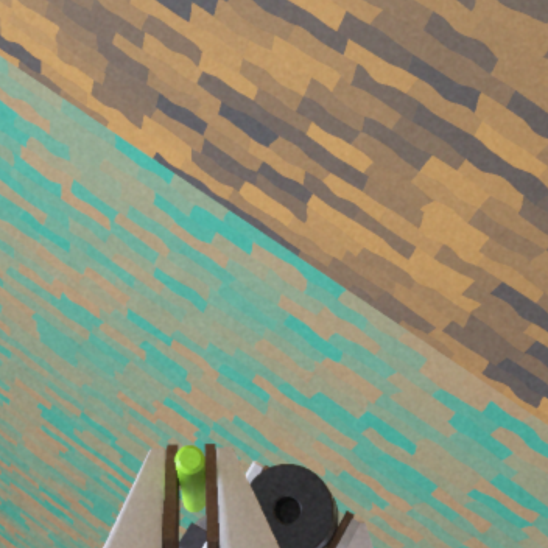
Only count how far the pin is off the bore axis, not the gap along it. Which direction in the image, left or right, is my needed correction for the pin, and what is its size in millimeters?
Right, 17.3 mm
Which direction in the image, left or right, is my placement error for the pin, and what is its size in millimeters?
Left, 17.3 mm
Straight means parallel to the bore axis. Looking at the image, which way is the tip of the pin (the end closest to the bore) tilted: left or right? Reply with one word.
left
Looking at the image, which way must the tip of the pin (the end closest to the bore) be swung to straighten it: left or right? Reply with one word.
right
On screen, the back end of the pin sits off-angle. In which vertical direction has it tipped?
Up
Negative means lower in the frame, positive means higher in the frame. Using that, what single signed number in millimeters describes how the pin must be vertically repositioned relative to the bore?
-1.1 mm
